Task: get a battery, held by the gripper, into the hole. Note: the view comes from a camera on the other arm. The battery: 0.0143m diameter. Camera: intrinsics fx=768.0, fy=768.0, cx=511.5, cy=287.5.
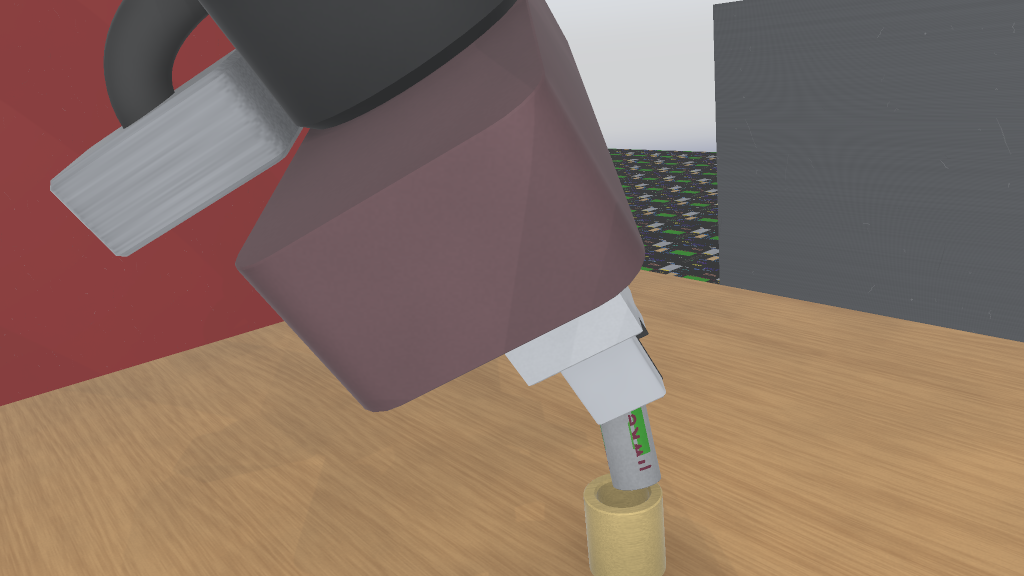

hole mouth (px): [622, 491]
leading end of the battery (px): [637, 482]
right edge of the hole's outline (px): [648, 491]
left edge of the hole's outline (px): [596, 492]
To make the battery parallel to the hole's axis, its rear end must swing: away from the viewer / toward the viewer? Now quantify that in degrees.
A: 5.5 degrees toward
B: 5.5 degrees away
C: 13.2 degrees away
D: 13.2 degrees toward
D
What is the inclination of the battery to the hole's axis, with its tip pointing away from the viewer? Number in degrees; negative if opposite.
-13.2
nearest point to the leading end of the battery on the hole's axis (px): [622, 483]
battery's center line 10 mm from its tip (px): [630, 449]
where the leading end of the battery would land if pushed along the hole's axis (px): [637, 490]
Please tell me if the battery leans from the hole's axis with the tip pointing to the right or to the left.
right
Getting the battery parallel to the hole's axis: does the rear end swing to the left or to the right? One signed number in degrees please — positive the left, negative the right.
-8.3
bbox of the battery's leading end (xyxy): [613, 473, 661, 491]
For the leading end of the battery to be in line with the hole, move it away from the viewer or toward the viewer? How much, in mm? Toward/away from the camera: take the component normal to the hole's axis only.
toward, 1 mm
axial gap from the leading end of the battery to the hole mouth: 3 mm
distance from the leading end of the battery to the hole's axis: 4 mm
